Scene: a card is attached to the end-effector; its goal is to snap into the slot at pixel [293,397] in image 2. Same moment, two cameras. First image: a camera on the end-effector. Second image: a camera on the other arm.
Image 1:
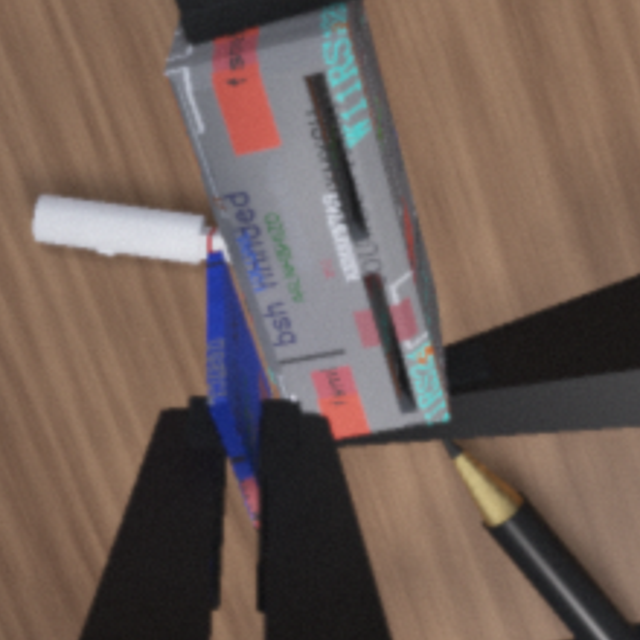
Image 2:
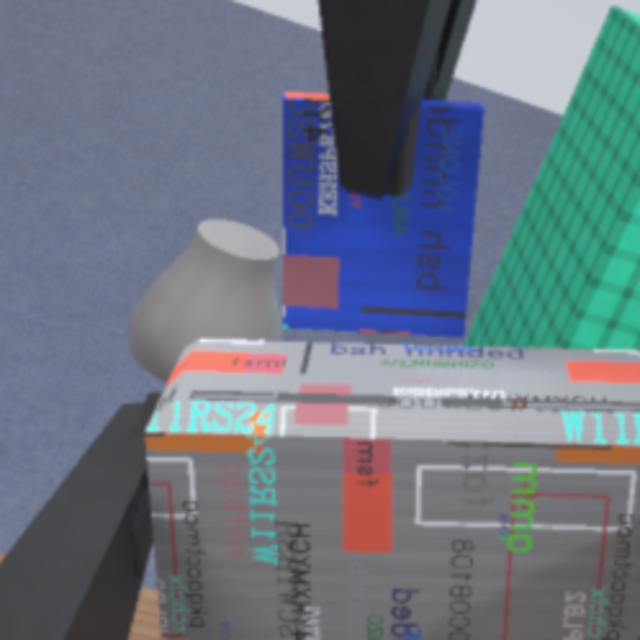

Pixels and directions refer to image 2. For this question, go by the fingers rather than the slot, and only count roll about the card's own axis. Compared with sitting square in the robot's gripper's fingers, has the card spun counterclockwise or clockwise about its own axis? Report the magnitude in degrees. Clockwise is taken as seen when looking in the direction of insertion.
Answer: counterclockwise, 17 degrees

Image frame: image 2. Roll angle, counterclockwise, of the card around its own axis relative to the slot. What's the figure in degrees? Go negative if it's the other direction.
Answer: 0

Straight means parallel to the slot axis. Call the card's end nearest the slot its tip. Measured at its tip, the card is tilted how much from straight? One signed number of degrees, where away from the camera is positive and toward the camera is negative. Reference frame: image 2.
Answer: +6°

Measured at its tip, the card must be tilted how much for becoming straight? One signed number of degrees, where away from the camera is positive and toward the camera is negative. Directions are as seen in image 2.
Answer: -6°

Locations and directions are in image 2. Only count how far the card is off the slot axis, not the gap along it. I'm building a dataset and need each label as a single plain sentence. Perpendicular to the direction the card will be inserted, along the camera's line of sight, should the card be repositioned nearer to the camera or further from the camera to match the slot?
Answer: It should be repositioned nearer to the camera.

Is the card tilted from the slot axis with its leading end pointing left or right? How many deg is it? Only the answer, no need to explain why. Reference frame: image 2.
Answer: left, 1 degree

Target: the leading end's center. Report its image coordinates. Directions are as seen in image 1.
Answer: (239,323)

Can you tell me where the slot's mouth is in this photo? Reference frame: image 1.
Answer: (390,345)

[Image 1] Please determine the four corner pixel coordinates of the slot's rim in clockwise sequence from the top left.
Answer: (360,275), (379,272), (418,411), (400,414)

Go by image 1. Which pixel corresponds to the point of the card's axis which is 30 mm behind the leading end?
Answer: (246,471)

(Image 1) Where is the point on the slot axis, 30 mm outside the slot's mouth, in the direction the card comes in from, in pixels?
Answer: (398,509)

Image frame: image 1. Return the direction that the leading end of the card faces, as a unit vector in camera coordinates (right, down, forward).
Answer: [0.00, -0.50, 0.87]

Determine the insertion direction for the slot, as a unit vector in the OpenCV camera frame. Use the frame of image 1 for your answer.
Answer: [0.09, -0.55, 0.83]

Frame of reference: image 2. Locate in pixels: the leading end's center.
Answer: (373,329)

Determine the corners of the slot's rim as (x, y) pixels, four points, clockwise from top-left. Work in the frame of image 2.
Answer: (192,390), (396,395), (396,405), (188,399)

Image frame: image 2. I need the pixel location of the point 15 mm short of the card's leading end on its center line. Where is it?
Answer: (378,228)

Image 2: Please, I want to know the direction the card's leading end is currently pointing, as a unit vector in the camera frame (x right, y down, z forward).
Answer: [-0.04, 0.88, 0.48]

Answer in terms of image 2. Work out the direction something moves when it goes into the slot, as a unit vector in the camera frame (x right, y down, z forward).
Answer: [-0.01, 0.93, 0.38]

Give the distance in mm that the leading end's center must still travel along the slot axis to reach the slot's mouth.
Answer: 1 mm

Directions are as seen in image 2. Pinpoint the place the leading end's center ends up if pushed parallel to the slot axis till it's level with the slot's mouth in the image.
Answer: (373,333)

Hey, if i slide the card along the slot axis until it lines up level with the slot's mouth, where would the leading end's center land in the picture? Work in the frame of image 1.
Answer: (240,320)
